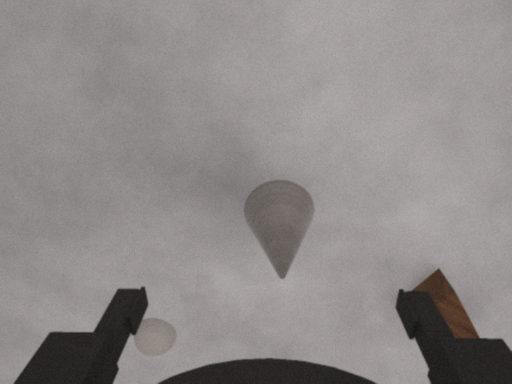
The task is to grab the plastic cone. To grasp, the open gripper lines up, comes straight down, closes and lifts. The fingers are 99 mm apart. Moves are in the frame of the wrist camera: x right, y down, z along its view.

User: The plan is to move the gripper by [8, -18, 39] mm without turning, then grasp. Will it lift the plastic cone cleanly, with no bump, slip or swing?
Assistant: No

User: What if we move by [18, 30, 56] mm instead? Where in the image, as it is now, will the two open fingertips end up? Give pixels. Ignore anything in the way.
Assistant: [209, 318] and [387, 321]

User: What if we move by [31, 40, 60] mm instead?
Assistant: [233, 333] and [408, 336]

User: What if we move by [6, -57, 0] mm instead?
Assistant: [161, 153] and [411, 152]

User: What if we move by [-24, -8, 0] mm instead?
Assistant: [86, 276] and [334, 278]
